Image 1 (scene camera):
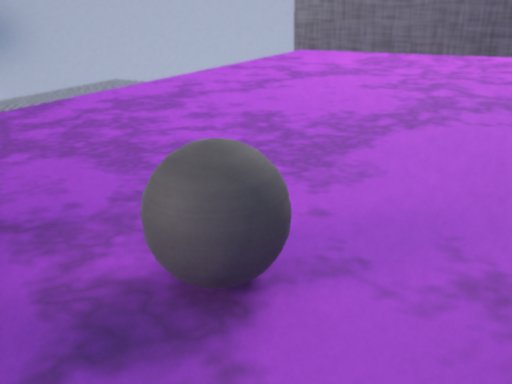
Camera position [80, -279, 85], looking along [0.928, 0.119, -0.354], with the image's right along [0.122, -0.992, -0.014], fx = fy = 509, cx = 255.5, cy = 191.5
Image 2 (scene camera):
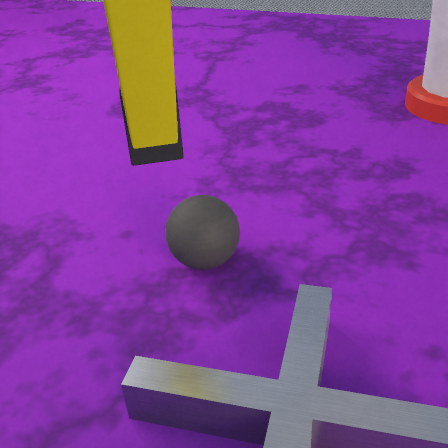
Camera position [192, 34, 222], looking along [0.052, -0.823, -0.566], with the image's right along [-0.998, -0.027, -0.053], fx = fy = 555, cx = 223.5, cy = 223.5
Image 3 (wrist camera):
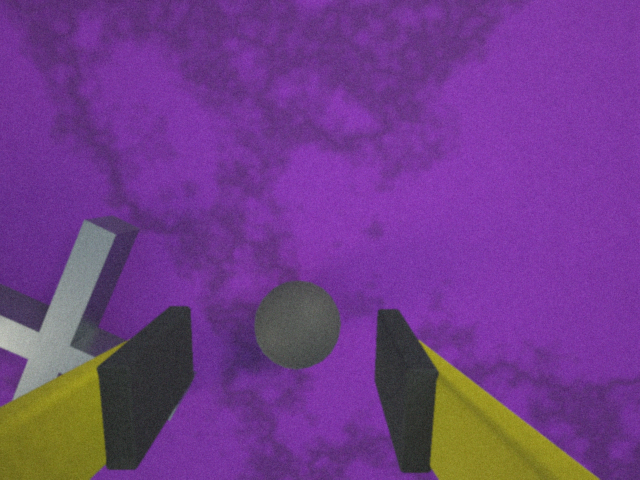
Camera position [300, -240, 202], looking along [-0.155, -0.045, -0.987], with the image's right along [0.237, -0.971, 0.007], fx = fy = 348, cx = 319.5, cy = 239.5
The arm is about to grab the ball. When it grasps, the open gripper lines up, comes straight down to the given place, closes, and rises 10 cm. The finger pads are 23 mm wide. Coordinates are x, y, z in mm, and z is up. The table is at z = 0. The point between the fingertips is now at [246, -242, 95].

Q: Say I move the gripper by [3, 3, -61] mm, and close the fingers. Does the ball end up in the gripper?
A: No.
